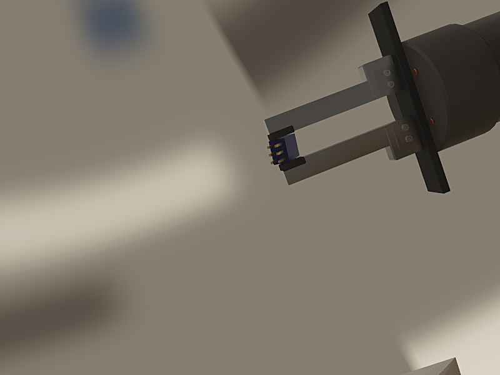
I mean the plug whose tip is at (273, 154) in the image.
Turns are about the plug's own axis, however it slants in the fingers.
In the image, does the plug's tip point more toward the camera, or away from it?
toward
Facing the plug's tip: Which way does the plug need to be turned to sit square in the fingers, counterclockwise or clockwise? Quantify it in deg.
8° counterclockwise
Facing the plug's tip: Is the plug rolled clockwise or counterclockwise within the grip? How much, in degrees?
8° clockwise
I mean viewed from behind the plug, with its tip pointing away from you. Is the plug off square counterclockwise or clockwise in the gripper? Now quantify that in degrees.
8° counterclockwise
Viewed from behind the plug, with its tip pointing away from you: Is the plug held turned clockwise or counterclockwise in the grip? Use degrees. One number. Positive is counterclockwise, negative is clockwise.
+8
